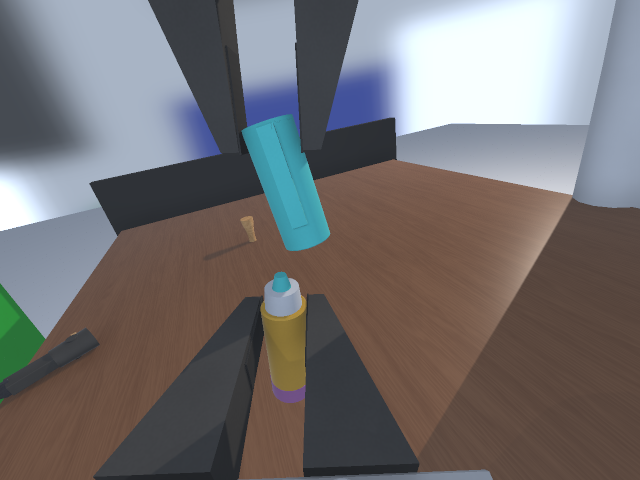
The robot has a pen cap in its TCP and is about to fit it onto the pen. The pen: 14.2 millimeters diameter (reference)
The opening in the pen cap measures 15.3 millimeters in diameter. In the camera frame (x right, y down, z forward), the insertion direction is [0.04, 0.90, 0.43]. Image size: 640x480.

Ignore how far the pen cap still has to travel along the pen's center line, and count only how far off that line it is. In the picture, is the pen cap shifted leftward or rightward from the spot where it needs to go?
It's shifted rightward.

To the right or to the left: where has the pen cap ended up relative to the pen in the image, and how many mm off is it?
To the right, 11.7 mm

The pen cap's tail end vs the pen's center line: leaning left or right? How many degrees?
left, 15°

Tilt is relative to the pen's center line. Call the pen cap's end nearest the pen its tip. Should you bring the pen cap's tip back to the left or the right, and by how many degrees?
The left, 15°

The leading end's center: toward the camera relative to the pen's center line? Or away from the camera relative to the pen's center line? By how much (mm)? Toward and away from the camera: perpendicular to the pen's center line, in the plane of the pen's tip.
away, 14.6 mm

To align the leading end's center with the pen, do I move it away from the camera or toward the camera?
toward

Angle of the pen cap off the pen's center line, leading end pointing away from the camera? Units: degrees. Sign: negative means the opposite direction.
-7

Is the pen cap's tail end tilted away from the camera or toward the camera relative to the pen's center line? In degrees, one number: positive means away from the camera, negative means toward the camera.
7
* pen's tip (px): (280, 274)
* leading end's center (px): (308, 240)
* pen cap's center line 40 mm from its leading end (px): (273, 140)
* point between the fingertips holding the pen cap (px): (274, 152)
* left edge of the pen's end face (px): (274, 275)
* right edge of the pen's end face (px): (286, 274)
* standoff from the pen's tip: 6.0 mm
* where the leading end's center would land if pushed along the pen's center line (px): (308, 253)
